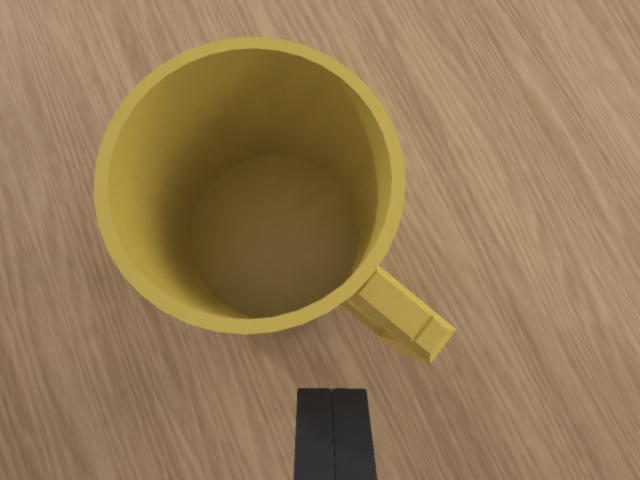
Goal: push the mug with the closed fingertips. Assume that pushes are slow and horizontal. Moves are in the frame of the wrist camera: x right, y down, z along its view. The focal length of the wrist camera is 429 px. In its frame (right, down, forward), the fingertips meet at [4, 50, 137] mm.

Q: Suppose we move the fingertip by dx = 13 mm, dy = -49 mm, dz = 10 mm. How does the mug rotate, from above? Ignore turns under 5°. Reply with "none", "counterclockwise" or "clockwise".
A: counterclockwise

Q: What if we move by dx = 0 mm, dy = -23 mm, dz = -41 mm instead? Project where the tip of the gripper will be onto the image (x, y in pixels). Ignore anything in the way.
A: [335, 361]
